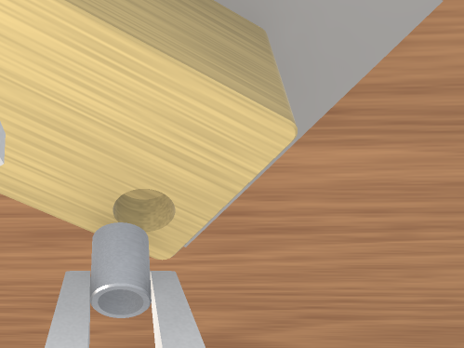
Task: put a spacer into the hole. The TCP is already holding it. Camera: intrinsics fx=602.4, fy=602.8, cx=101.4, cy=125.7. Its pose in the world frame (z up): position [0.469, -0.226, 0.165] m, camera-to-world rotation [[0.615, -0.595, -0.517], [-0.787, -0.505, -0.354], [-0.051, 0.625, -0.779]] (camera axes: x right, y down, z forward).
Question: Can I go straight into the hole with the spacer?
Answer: No. Tilt the spacer's rear end 3° toward the camera, pivoting on its leading end. Shift the spacer 5.8 mm right and 9.3 mm toward the camera. Then push it straight in.
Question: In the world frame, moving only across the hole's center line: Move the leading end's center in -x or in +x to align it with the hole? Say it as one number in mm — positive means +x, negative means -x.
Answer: 10.9
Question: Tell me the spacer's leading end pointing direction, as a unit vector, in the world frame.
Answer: [0.02, 0.05, -1.00]
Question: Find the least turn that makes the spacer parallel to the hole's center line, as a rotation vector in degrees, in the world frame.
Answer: [-3, 1, 0]
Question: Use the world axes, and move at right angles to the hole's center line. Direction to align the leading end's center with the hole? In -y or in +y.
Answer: +y
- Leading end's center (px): (120, 240)
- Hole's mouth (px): (143, 210)
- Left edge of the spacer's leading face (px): (92, 240)
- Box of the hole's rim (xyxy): [113, 188, 175, 231]
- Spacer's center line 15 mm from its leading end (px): (120, 291)
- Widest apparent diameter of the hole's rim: 62 px
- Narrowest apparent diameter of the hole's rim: 43 px
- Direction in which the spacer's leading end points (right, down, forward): [0.02, -0.66, 0.75]
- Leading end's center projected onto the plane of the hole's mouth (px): (120, 235)
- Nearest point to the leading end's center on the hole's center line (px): (144, 216)
